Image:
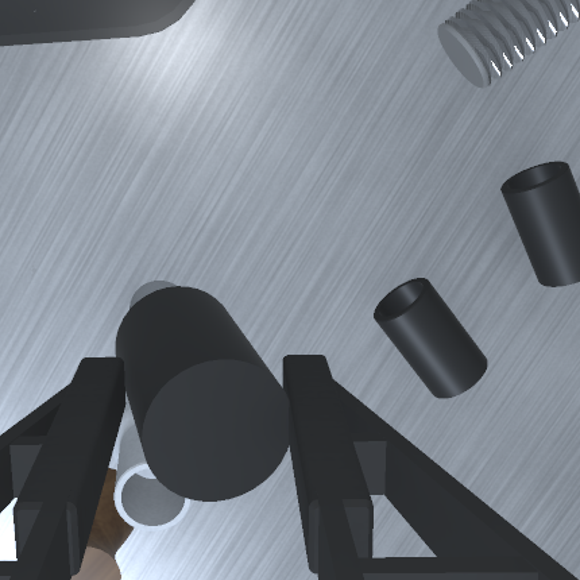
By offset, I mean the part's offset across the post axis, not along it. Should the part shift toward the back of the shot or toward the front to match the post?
Toward the back
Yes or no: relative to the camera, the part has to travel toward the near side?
No
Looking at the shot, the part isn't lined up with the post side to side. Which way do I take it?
Left
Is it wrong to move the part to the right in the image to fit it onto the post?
Yes
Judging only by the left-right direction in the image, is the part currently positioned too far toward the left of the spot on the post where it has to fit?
No
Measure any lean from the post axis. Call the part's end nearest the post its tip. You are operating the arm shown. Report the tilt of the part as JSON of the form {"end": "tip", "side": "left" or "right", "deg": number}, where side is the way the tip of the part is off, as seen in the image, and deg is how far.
{"end": "tip", "side": "left", "deg": 10}
